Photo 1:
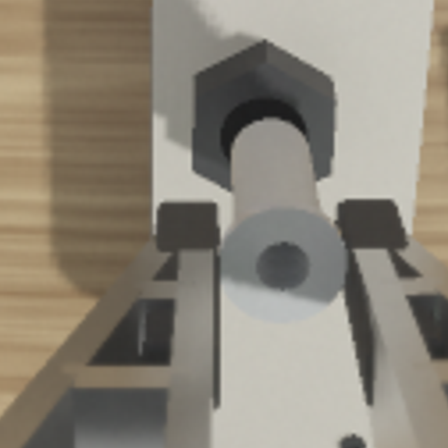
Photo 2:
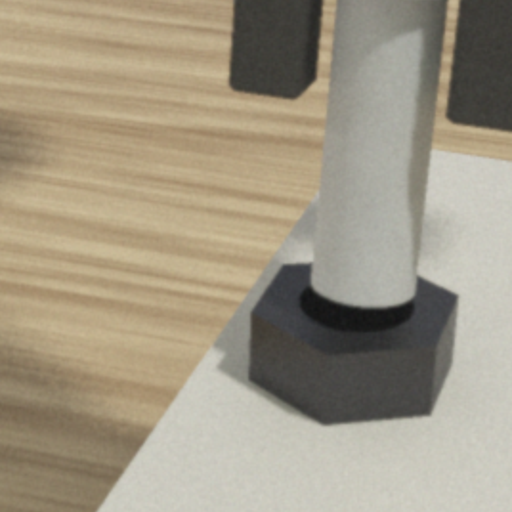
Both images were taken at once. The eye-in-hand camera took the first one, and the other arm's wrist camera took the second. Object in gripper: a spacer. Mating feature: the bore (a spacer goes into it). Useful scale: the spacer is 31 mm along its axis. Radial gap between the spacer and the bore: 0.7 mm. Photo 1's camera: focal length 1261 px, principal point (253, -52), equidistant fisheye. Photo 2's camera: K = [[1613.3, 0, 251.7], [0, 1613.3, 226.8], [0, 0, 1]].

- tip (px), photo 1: (270, 156)
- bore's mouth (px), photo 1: (263, 137)
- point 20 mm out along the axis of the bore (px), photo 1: (268, 216)
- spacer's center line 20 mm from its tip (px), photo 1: (278, 222)
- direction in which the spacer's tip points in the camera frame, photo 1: [-0.03, -0.21, 0.98]
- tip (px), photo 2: (363, 285)
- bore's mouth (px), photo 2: (356, 303)
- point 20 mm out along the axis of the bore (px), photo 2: (369, 108)
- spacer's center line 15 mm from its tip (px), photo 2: (378, 133)
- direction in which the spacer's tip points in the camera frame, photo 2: [-0.07, 0.93, 0.36]
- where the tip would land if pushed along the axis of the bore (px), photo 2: (361, 310)
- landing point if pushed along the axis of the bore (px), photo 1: (269, 146)

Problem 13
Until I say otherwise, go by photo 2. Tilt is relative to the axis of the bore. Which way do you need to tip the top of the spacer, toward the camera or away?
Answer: toward

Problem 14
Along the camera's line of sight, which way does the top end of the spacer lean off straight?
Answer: Away from the camera

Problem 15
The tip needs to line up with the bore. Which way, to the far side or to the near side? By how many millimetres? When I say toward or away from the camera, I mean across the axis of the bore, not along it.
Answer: 1 mm to the far side

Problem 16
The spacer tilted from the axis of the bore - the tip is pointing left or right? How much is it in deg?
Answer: 2° left

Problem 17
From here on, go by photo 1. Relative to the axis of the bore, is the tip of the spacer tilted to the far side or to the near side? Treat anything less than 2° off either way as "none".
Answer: far side
